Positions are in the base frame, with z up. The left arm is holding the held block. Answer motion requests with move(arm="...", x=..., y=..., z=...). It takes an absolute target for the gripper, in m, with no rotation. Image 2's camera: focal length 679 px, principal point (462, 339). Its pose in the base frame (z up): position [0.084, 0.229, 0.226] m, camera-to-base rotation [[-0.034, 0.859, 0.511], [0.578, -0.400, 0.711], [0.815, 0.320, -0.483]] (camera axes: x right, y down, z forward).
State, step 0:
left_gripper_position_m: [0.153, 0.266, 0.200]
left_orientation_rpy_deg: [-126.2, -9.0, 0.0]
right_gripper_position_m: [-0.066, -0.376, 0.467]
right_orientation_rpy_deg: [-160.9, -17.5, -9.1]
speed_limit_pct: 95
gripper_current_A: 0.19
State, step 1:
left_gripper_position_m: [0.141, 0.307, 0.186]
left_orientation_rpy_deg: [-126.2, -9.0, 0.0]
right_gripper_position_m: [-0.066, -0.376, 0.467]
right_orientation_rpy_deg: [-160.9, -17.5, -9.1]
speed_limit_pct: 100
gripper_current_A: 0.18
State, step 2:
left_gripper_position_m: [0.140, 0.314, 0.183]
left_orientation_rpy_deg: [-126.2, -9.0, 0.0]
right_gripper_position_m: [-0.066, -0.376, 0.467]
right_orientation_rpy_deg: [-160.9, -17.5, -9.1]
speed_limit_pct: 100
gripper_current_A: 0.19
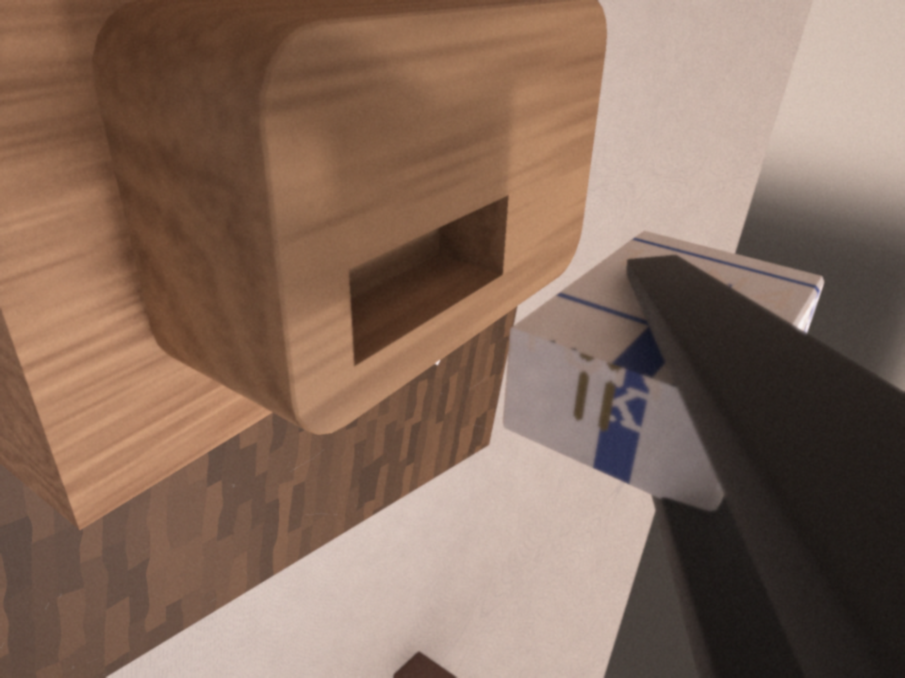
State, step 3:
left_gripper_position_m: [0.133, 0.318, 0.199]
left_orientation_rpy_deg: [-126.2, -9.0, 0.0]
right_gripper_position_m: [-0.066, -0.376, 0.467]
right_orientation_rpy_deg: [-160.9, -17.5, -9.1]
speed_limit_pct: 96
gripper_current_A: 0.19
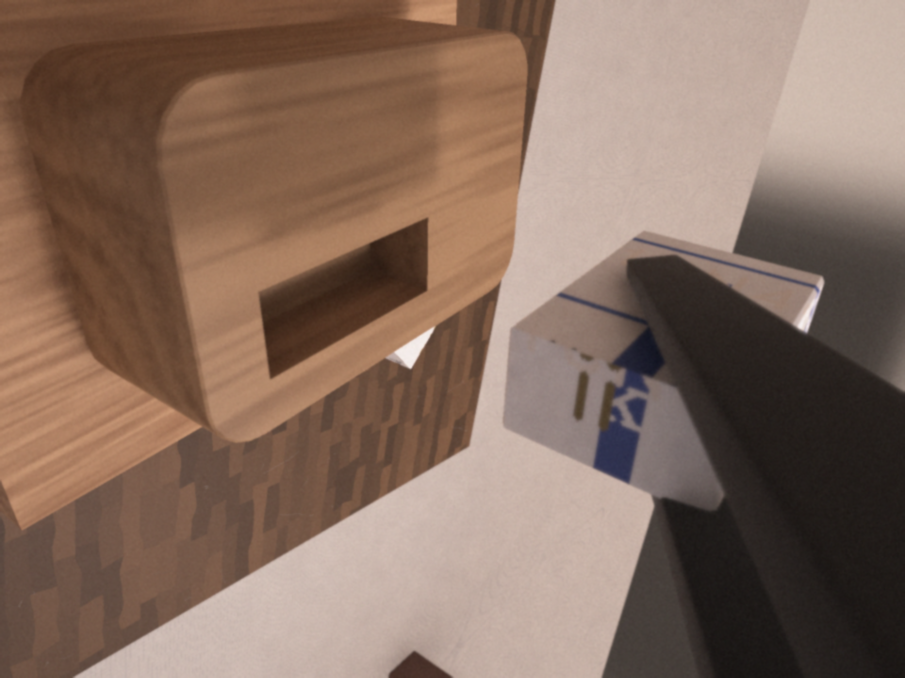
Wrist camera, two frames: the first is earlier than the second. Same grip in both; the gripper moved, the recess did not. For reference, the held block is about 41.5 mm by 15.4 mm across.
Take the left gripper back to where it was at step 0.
move(arm="left", x=0.153, y=0.266, z=0.200)
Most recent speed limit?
96%
